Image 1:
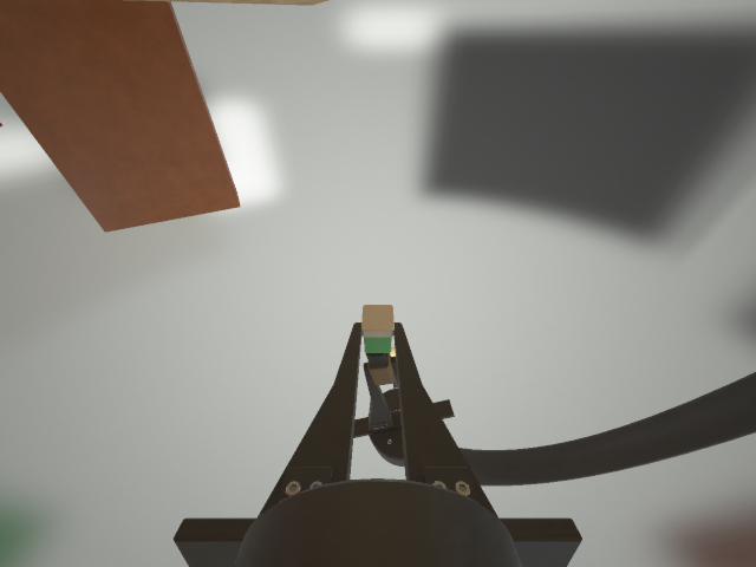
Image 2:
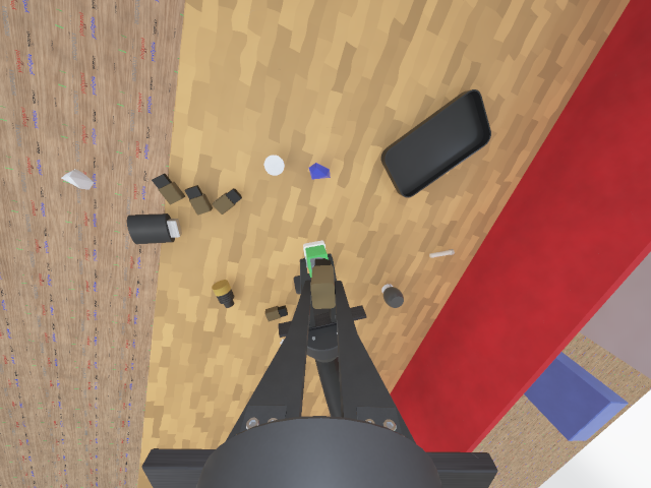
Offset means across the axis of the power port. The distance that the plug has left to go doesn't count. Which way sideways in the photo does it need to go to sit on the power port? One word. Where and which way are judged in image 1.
right

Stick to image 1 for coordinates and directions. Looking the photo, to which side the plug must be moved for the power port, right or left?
Right

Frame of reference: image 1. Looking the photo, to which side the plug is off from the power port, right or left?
Left

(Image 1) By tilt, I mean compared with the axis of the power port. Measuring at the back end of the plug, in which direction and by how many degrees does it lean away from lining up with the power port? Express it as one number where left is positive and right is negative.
-11°

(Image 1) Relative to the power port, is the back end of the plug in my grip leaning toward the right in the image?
Yes

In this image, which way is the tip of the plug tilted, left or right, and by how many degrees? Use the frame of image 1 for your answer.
Left, 11 degrees

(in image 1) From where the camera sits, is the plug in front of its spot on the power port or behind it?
behind

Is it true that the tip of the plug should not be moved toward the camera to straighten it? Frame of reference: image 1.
Yes
